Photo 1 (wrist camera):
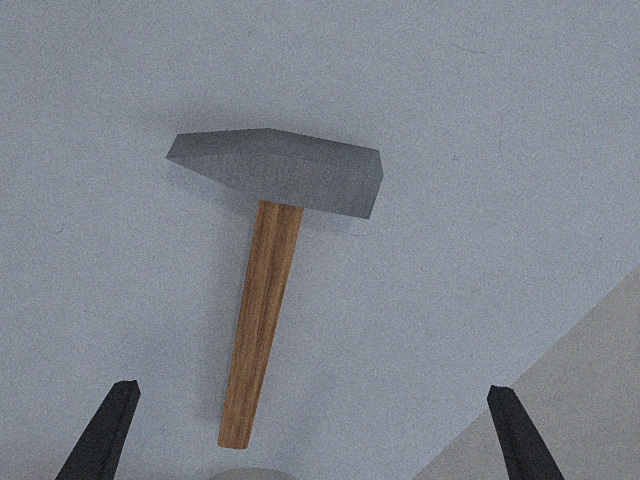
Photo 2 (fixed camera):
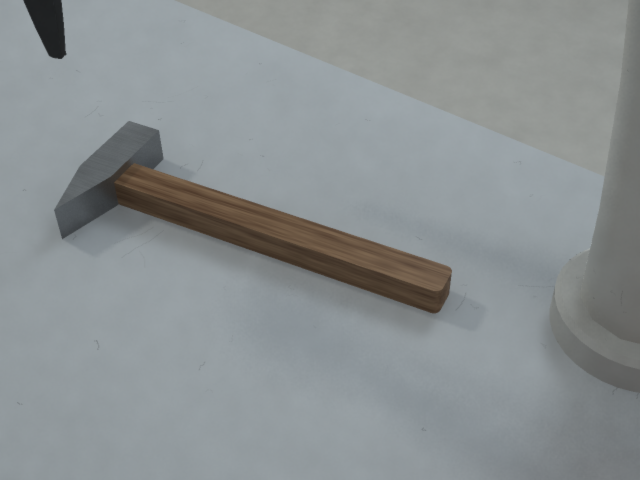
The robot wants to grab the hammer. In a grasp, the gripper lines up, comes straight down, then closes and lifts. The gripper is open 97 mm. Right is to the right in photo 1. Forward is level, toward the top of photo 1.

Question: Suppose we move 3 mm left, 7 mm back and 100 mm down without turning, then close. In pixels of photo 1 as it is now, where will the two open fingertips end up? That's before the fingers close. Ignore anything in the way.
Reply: (201, 207) and (419, 211)

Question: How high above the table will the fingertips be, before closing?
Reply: 19 mm

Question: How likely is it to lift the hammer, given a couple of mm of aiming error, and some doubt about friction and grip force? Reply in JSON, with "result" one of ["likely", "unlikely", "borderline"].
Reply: {"result": "unlikely"}
